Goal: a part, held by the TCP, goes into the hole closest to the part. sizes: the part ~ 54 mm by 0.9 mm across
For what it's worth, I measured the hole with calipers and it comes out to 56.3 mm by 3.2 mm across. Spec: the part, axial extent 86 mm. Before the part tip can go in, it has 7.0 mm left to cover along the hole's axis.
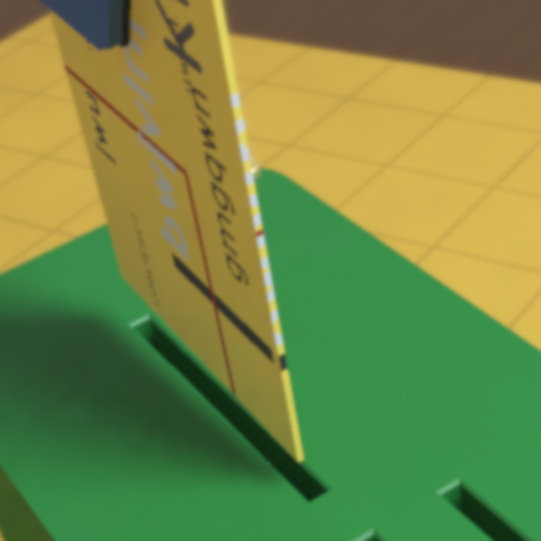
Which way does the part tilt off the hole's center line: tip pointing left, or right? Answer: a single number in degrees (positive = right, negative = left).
-2

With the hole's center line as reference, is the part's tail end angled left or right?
right

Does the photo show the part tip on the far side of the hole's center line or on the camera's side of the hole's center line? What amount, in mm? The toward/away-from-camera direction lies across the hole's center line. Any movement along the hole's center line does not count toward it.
1.0 mm to the far side

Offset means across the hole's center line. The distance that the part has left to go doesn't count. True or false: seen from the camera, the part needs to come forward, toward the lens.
True

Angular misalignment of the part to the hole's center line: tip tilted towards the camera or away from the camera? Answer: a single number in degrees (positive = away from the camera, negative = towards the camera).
4

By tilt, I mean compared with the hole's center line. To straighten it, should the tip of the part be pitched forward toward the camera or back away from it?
The tip should be pitched forward toward the camera.
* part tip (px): (205, 361)
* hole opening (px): (220, 399)
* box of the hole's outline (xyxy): [131, 316, 327, 500]
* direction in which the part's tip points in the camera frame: [0.13, 0.72, 0.68]
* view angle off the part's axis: 49 deg
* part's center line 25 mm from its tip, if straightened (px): (165, 221)
